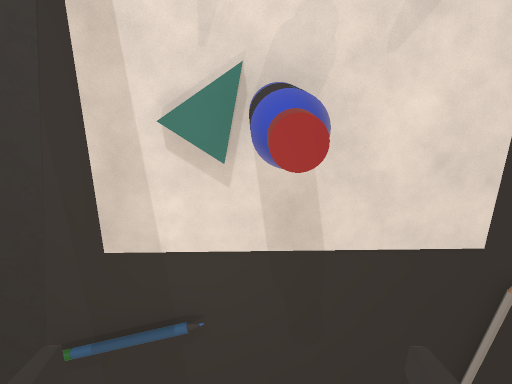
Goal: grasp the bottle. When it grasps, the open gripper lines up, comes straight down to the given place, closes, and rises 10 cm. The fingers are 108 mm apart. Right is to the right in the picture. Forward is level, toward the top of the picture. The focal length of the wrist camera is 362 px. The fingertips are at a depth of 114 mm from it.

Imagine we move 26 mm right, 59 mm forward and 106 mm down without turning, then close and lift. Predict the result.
It's held firmly, and lifts cleanly.

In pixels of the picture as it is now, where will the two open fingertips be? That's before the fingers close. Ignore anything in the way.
(186, 116) and (387, 121)

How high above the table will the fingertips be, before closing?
72 mm

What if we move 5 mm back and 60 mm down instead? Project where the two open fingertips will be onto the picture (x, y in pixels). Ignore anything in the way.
(125, 268) and (352, 270)

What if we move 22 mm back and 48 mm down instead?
(121, 314) and (356, 315)

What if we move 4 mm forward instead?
(61, 348) and (408, 349)

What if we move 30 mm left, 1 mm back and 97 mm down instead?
(90, 227) and (282, 229)
